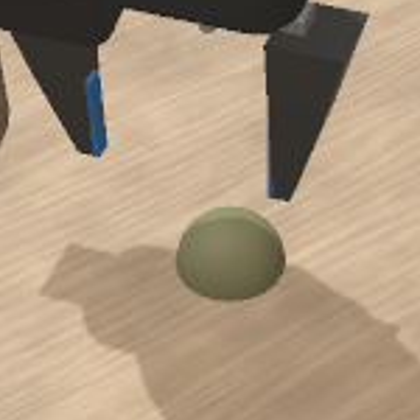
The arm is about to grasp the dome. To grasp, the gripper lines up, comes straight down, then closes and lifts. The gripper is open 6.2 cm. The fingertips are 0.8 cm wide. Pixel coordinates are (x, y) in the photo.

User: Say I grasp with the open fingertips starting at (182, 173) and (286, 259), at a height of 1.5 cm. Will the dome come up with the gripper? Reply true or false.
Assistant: false
